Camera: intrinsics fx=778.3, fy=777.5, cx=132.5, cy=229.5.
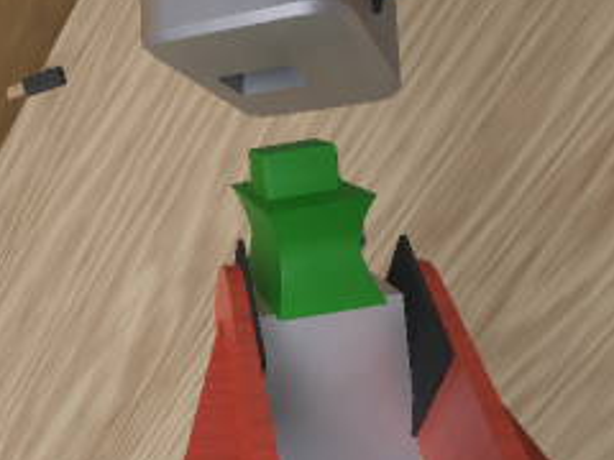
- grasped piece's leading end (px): (289, 146)
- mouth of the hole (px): (264, 81)
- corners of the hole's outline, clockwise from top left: (215, 77), (290, 65), (310, 84), (241, 95)
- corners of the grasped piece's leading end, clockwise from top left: (248, 149), (315, 138), (334, 143), (262, 155)
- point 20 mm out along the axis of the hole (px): (270, 220)
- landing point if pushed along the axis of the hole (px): (286, 77)
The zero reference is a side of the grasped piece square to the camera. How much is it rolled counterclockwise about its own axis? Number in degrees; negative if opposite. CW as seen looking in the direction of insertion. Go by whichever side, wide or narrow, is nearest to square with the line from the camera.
-12.8
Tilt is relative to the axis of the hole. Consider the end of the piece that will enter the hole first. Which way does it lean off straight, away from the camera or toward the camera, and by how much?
Toward the camera, 18.1°
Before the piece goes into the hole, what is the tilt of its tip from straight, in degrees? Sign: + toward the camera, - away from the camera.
+18.1°
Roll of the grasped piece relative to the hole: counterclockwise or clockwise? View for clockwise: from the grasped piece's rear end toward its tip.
clockwise
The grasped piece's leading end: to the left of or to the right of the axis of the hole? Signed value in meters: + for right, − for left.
0.0031
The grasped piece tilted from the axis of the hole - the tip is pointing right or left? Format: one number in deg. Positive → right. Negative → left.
-4.2
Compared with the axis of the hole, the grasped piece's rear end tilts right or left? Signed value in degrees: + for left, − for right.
-4.2
